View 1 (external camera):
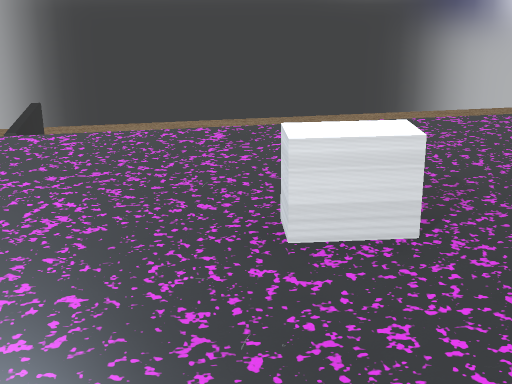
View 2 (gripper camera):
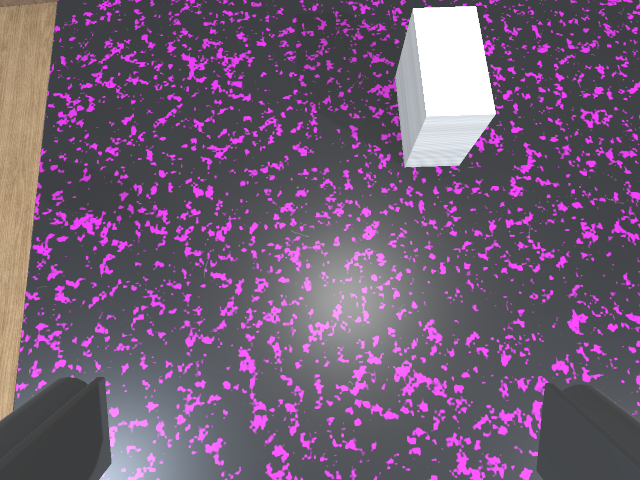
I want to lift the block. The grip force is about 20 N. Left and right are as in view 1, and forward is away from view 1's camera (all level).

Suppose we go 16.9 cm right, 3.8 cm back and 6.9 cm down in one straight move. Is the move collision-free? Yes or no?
Yes
